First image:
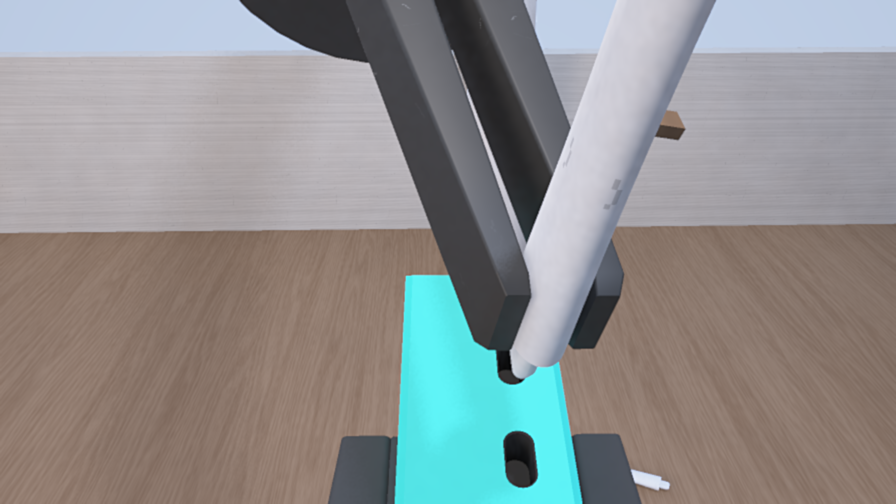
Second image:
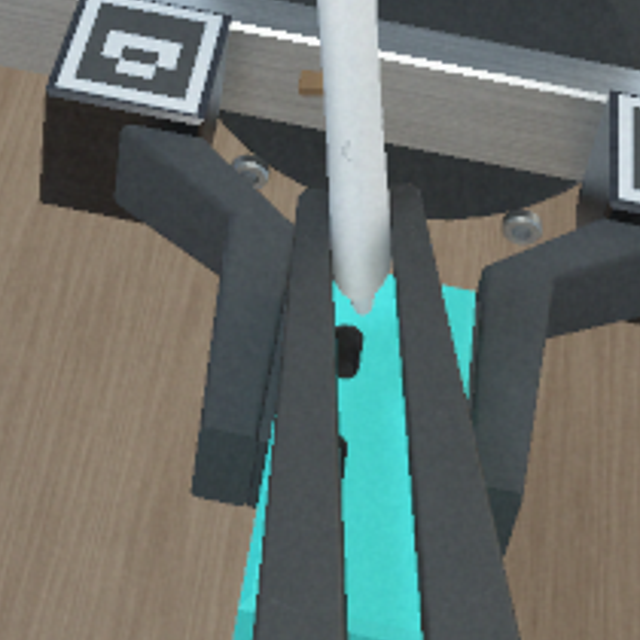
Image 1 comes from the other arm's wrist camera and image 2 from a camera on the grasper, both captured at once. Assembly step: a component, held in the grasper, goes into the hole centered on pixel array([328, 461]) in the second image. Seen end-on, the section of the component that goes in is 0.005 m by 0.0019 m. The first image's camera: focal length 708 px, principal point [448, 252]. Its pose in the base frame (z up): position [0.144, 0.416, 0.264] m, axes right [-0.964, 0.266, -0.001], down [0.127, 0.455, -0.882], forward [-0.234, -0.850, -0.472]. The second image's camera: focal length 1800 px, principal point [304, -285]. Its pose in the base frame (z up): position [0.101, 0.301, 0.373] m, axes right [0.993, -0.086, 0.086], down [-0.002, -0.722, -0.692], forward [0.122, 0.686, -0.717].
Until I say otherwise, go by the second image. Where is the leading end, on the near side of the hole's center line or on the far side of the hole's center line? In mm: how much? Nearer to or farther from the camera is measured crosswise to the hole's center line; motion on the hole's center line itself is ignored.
Far side, 9 mm
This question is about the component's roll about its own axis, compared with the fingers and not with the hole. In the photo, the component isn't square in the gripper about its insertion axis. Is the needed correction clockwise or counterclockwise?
Counterclockwise
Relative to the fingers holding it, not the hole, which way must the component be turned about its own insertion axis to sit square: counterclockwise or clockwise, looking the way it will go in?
Counterclockwise
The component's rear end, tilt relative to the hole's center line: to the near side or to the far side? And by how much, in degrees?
0 degrees
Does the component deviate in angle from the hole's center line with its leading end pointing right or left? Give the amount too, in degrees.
Right, 11 degrees
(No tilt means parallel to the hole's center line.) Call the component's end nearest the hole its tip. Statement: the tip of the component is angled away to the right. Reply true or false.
true
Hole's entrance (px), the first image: [510, 361]
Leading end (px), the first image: [519, 360]
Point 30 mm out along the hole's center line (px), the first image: [533, 108]
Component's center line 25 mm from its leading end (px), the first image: [621, 105]
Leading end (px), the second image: [364, 297]
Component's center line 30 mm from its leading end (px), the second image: [348, 29]
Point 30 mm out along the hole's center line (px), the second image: [379, 221]
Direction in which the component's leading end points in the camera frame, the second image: [0.06, 0.86, 0.51]
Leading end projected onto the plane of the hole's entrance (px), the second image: [347, 376]
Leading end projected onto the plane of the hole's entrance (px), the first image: [512, 433]
